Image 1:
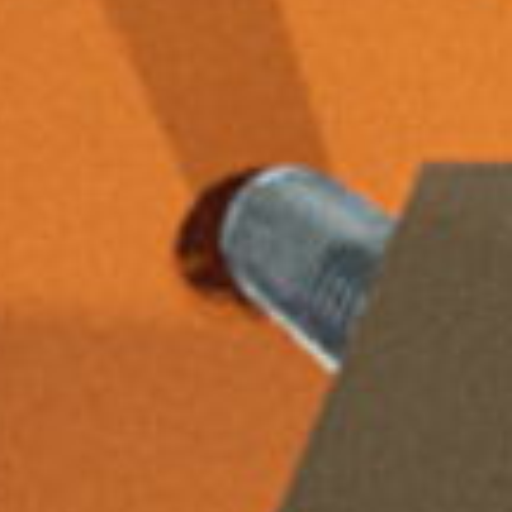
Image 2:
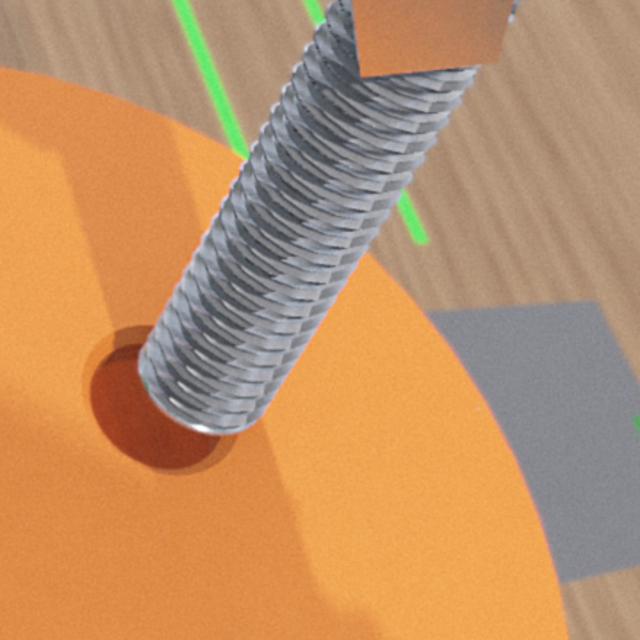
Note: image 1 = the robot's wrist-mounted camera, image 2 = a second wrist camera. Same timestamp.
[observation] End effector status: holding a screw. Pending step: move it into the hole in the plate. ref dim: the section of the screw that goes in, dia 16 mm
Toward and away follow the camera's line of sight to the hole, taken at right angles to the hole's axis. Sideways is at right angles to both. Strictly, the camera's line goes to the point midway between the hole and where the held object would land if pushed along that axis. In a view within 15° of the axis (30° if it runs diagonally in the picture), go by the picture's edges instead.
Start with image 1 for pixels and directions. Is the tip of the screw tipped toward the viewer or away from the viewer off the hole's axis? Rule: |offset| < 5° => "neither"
Away

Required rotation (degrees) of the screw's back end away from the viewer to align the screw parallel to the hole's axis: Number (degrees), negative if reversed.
9.3

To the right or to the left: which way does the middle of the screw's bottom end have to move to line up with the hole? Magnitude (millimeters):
Left, 4 mm

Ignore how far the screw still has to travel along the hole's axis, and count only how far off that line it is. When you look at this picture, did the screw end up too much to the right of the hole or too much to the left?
right
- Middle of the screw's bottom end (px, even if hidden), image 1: [287, 233]
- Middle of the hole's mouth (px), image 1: [250, 248]
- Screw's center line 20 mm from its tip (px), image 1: [357, 286]
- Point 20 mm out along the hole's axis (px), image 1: [321, 334]
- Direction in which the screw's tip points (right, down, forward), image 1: [-0.49, -0.36, 0.80]
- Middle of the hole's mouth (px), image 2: [163, 397]
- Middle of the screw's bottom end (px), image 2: [200, 385]
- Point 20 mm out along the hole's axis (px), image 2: [237, 301]
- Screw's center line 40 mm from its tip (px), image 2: [354, 122]
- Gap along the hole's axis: 1 mm
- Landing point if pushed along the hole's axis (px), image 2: [195, 391]
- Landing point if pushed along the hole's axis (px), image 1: [283, 227]
